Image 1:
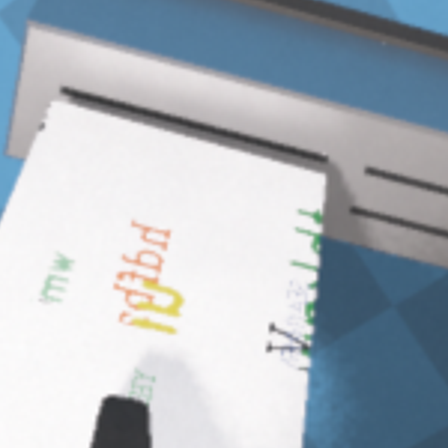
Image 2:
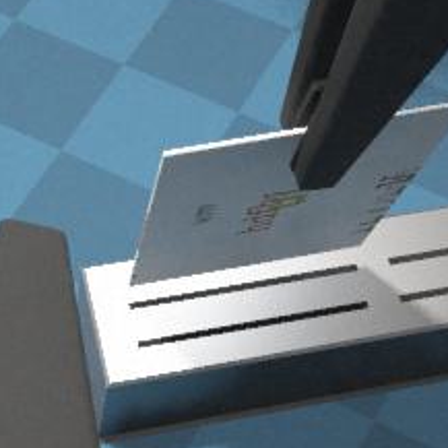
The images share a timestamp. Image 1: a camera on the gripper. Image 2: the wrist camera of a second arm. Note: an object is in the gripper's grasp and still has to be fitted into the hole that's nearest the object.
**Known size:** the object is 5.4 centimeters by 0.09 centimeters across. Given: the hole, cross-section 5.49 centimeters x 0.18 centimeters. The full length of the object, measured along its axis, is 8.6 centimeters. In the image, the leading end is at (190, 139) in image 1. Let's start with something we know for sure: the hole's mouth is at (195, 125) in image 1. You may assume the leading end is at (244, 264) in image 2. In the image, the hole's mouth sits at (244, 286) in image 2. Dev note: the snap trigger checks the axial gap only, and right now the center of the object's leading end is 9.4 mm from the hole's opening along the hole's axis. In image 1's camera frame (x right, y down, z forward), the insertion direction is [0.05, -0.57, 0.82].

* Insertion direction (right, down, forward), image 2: [-0.06, 0.36, 0.93]
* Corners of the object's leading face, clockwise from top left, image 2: (134, 282), (353, 243), (354, 247), (134, 286)
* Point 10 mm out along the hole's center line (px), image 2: (250, 269)
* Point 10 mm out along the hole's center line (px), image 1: (191, 148)
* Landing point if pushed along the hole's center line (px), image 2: (239, 281)
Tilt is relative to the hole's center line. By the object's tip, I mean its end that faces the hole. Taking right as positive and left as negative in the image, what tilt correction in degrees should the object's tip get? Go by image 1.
-2°
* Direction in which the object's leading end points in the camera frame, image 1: [0.11, -0.67, 0.74]
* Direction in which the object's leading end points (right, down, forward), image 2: [-0.06, 0.23, 0.97]
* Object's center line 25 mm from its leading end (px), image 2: (262, 232)
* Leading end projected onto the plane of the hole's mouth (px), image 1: (193, 117)
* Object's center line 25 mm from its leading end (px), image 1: (170, 219)
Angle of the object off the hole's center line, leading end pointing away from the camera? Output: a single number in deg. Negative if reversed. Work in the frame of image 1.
-8
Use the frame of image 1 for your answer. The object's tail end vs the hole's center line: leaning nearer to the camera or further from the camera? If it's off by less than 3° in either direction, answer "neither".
Further
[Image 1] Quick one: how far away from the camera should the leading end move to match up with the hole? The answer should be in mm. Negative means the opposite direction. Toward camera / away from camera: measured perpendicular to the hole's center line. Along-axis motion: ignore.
1.6
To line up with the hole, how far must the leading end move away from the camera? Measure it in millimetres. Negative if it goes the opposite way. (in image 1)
1.6
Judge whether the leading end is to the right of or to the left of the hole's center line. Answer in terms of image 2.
Left
